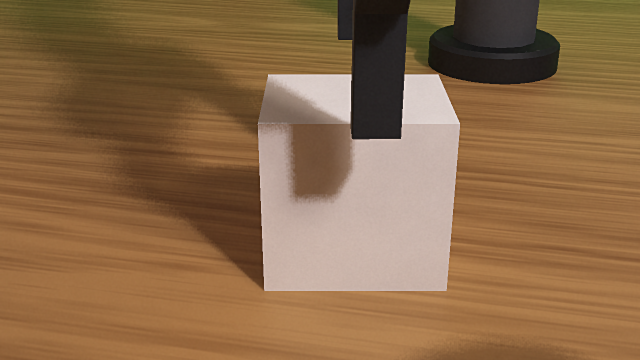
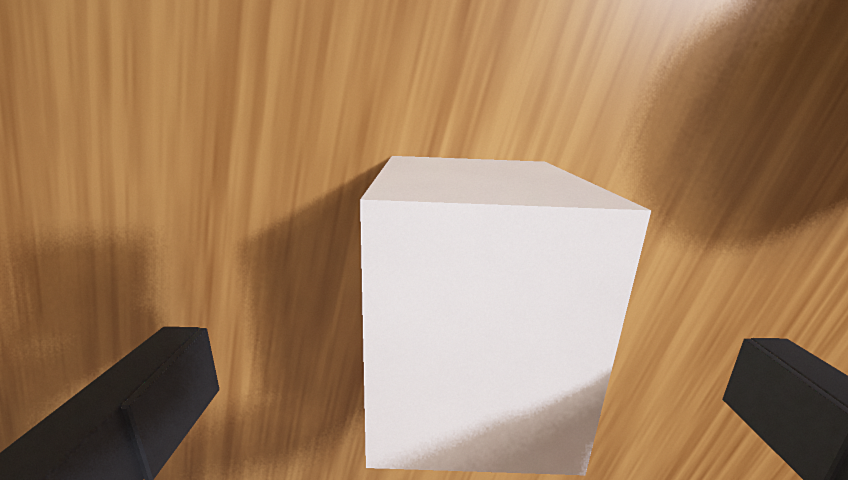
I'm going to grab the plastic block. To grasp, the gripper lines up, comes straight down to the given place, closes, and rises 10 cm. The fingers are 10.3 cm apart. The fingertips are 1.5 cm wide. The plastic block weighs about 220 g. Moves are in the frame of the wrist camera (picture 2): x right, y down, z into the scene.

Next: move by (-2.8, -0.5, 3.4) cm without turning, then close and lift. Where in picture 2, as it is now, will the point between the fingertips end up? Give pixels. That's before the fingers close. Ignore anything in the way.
(361, 307)

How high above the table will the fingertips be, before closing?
4.0 cm

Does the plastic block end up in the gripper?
No
